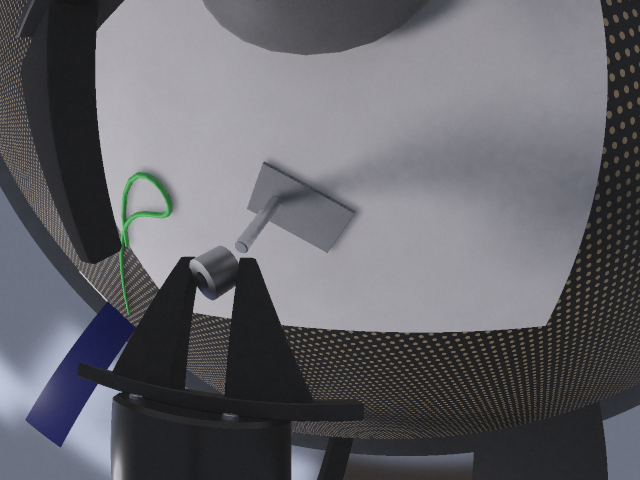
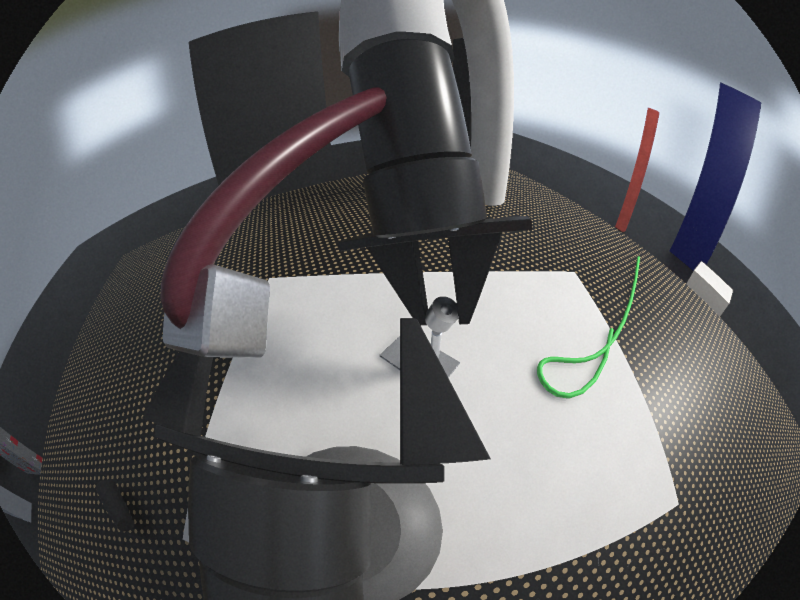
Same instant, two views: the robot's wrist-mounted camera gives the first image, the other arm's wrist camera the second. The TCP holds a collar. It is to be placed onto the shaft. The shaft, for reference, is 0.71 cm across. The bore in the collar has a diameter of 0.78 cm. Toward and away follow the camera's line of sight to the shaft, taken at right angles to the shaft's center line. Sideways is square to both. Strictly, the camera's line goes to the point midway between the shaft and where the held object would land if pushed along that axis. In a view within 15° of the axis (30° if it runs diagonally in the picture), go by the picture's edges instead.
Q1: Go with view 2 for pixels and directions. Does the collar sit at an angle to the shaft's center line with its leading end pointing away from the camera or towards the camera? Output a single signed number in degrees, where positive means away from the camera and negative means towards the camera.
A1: 11
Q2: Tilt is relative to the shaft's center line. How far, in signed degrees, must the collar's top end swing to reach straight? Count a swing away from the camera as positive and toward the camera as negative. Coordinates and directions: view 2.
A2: +11°
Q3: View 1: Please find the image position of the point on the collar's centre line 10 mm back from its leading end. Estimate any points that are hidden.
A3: [209, 276]
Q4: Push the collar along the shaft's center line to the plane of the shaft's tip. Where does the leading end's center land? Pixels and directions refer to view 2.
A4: [436, 331]
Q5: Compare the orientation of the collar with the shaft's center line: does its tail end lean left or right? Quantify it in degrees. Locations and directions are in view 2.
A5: 18 degrees right
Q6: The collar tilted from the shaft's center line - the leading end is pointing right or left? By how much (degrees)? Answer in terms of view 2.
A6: 18 degrees left
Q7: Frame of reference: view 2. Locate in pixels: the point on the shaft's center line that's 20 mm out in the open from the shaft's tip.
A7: [439, 311]
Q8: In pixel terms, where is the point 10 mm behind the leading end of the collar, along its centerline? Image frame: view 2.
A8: [444, 312]
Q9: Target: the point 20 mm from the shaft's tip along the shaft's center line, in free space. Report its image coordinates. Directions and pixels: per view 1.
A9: [218, 278]
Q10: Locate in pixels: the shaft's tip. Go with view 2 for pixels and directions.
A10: [436, 331]
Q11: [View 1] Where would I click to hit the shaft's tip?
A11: [240, 247]
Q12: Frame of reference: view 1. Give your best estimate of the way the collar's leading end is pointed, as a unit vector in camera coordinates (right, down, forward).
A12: [0.56, -0.39, 0.73]
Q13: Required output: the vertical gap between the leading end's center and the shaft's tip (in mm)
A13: 11.9
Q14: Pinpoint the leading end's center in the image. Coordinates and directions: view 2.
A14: [438, 319]
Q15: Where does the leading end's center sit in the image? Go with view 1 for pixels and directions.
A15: [227, 265]
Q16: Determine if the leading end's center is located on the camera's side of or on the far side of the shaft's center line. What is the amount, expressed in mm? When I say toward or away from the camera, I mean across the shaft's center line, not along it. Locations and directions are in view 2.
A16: 0.0 mm
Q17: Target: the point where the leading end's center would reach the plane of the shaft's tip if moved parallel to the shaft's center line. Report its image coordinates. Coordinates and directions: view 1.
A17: [240, 247]
